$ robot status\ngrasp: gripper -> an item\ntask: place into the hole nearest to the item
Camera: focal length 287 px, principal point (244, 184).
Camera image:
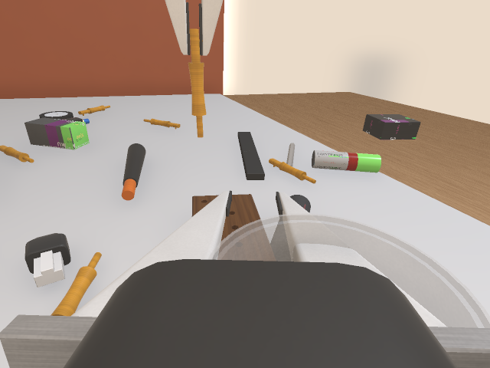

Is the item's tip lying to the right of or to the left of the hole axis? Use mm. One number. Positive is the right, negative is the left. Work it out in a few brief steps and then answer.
Tip at (200, 136), hole at (204, 201)
Gap along the axis ≈ 43.0 mm
Pushed straight in, it lands at (201, 198)
Its miss has a component of 2.2 px to the left
Scale that way ≈ 1.5 px/mm
Offset = 2.2 / 1.5 = 1.5 mm
Answer: -1.5
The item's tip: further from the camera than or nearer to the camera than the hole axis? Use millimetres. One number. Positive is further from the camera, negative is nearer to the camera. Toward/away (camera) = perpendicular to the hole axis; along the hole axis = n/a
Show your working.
Tip at (200, 136), hole at (204, 201)
Gap along the axis ≈ 43.0 mm
Pushed straight in, it lands at (201, 198)
Its miss has a component of 3.2 px further from the camera
Scale that way ≈ 0.73 px/mm
Offset = 3.2 / 0.73 = 4.4 mm
Answer: 4.4
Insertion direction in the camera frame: [-0.05, 0.89, 0.44]
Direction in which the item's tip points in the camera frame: [-0.01, 0.90, 0.43]
